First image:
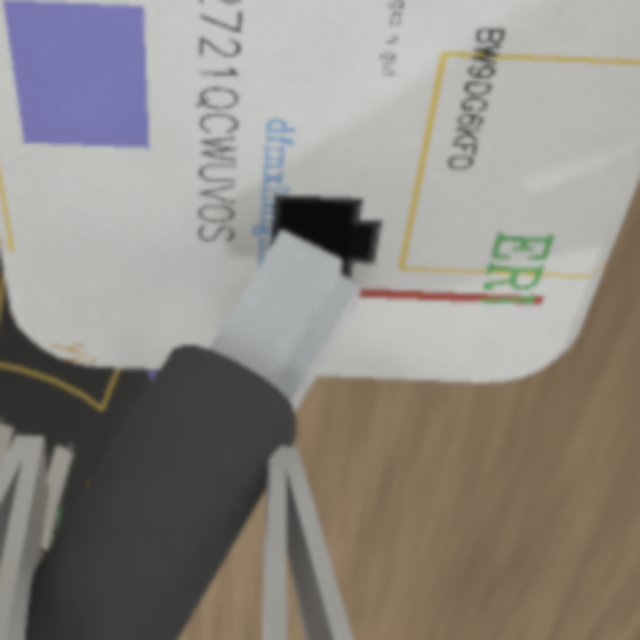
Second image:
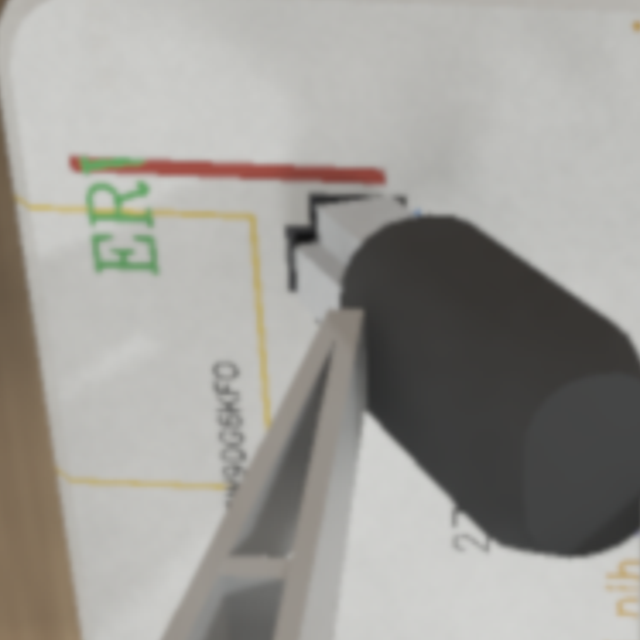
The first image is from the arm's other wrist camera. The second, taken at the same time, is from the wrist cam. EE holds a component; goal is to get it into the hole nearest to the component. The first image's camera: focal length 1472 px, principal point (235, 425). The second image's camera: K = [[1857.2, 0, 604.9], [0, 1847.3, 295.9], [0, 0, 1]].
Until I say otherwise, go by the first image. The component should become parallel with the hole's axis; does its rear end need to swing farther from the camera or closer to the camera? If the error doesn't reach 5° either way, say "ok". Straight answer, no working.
closer
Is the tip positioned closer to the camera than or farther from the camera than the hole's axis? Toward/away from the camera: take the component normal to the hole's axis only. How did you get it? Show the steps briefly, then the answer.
The first image: tip at (311, 269), hole at (313, 239)
The second image: tip at (356, 263), hole at (359, 261)
Let g be the gap along the axis, d the offset away from the first image's camera, and s the offset to the right in the first image
s ≈ -0.2 mm
In the first image it looks 3.0 mm out along the axis: 0.79 g + 0.62 d = 3.0
In the second image it looks 0.2 mm out along the axis: 0.53 g - 0.81 d + 0.26 s = 0.2
Solving: g = 2.7 mm, d = 1.4 mm
Answer: farther
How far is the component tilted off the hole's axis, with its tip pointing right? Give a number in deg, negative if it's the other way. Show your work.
Tip at (311, 269)
30 mm back along its center line: (159, 520)
If it were straight, that would be at (308, 537)
The difference has a component of 153.4 px left
At about 10.79 px/mm, that's 153.4 / 10.79 = 14.2 mm
Its rear end leans asin(14.2 / 30) = 28° that way, so its tip points right
Answer: 28
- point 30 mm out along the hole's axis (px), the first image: (311, 503)
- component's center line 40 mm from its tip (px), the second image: (552, 431)
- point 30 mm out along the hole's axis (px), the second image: (307, 465)
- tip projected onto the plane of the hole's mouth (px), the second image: (360, 247)
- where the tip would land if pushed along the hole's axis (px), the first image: (311, 248)
